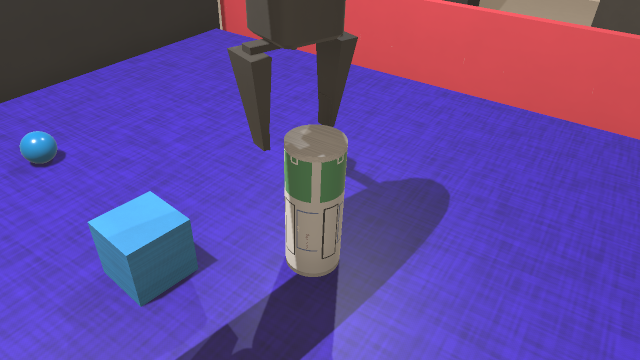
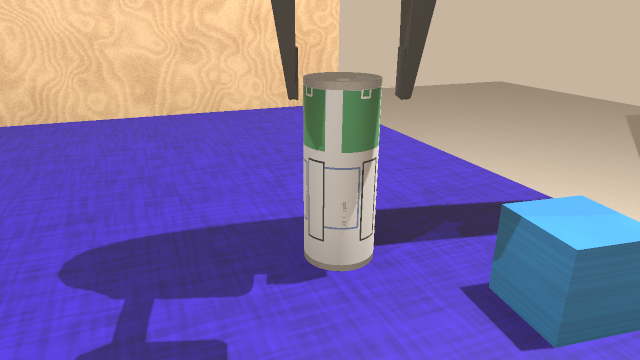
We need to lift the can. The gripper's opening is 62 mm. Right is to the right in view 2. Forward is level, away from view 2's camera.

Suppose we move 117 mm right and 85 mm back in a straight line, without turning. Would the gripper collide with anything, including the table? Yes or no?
No
